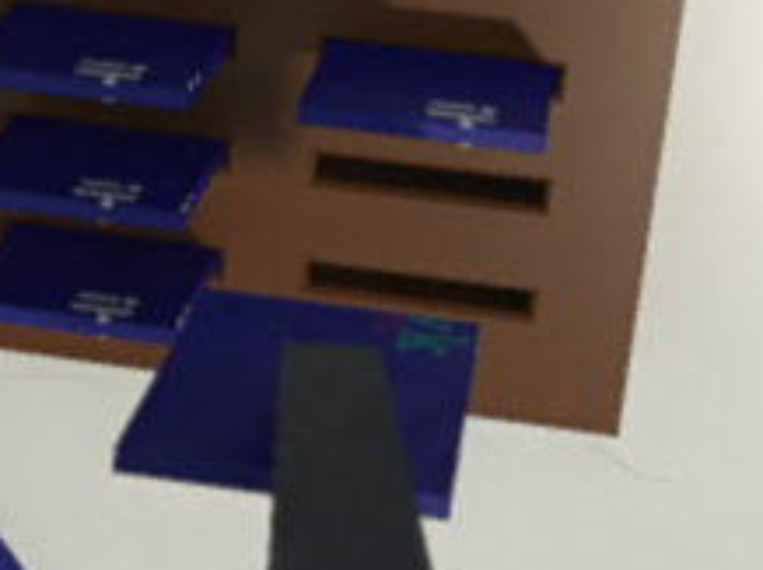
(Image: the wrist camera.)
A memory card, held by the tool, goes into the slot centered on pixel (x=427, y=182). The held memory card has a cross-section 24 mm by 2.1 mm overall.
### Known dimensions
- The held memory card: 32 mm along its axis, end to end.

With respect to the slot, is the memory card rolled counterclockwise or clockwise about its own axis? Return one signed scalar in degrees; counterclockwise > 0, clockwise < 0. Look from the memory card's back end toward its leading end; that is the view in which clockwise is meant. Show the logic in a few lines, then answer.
Across its leading end, its midline runs from [204, 297] to [479, 333]
Matched to the slot, that would run from [204, 297] to [479, 333]
So it's rolled about 0°
=> 0
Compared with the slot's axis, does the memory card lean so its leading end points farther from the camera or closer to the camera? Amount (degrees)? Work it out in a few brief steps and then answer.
Leading end at [340, 315]
10 mm back along its center line: [324, 360]
If it were straight, that would be at [322, 367]
The difference has a component of 7.1 px closer to the camera
At about 10.85 px/mm, that's 7.1 / 10.85 = 0.7 mm
Its back end leans asin(0.7 / 10) = 4° that way, so its leading end points farther from the camera
=> 4° farther
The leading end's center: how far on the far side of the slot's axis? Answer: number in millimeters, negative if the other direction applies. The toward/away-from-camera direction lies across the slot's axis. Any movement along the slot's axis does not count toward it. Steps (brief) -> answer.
Leading end at [340, 315], slot at [427, 182]
Gap along the axis ≈ 40.9 mm
Pushed straight in, it lands at [397, 152]
Its miss has a component of 19.3 px closer to the camera
Scale that way ≈ 8.66 px/mm
Offset = 19.3 / 8.66 = 2.2 mm
=> -2.2
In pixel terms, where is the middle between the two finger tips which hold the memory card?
[323, 414]
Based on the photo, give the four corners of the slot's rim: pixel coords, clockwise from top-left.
[314, 154], [545, 183], [542, 209], [312, 180]
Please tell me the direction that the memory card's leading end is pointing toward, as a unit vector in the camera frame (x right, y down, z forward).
[0.15, -0.31, 0.94]
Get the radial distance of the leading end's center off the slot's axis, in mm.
4.6
